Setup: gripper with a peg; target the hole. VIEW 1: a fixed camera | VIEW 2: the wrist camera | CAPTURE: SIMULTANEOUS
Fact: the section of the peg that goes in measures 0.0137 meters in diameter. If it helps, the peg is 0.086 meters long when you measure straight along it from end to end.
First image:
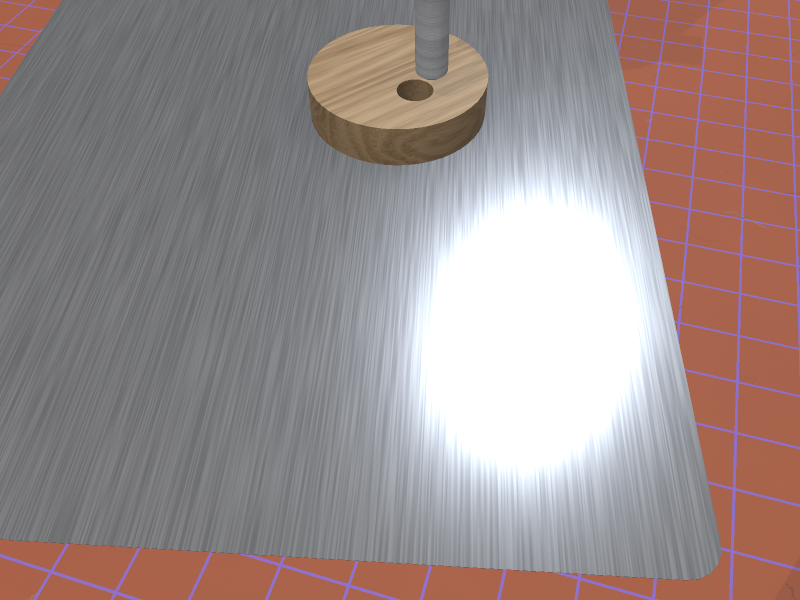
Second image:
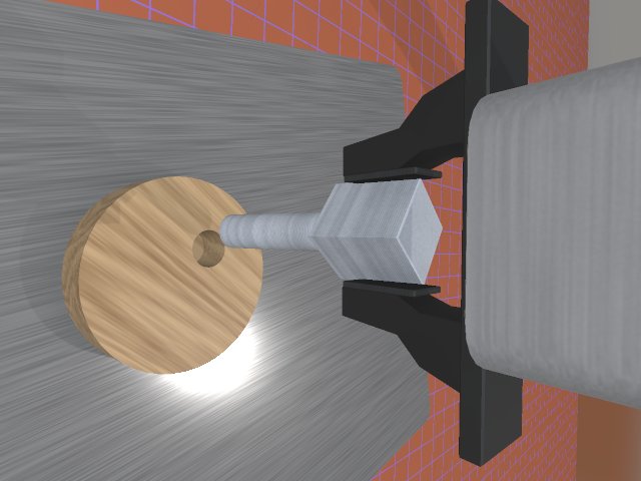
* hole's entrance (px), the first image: (415, 90)
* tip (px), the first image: (431, 72)
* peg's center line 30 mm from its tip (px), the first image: (432, 10)
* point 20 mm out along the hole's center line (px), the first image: (415, 49)
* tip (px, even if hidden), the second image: (229, 231)
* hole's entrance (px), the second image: (209, 248)
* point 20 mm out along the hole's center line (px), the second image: (236, 250)
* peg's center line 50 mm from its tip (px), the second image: (325, 231)
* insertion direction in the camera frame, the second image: [-0.73, -0.02, 0.68]
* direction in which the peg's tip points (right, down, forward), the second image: [-0.79, -0.02, 0.61]
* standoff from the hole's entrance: 11.5 mm
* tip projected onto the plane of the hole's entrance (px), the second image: (214, 231)
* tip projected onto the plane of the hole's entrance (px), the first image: (430, 95)
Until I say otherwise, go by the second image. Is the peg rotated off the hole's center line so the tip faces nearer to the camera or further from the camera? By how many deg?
nearer, 5.2°
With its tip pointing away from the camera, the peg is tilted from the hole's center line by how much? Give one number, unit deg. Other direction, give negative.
-5.2
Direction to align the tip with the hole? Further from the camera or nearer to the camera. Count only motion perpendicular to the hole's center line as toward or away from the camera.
nearer
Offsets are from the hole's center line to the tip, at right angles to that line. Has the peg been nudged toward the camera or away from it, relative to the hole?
Away from it
